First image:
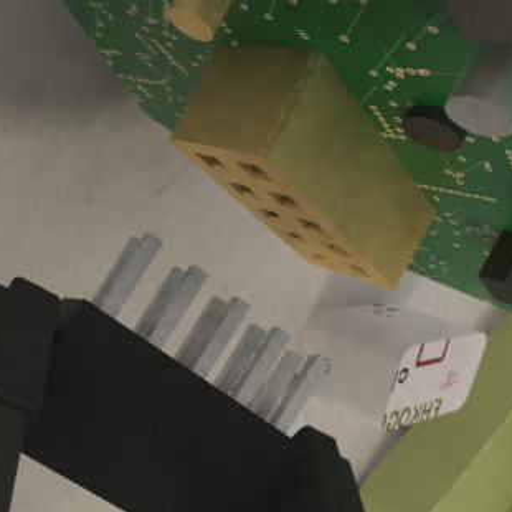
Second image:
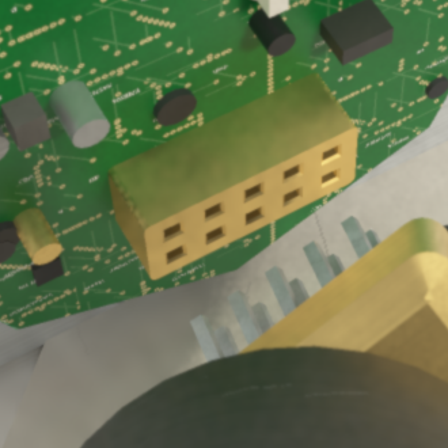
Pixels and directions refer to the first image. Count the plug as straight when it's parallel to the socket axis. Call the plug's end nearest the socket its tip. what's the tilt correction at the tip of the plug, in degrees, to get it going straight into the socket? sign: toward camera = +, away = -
+6°
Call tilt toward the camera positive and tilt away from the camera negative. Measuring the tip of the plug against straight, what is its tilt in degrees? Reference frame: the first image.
-6°
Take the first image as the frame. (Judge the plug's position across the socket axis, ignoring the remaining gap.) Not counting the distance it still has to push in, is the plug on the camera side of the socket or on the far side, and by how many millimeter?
On the camera side, 1 mm.
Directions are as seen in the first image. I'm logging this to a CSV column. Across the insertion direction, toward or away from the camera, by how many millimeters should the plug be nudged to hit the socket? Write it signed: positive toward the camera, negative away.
-1
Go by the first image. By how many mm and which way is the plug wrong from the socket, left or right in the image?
2 mm left
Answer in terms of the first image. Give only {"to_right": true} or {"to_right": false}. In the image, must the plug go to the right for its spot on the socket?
{"to_right": true}
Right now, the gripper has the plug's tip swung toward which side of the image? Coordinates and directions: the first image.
Right
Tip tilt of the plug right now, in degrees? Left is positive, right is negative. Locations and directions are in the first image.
-4°
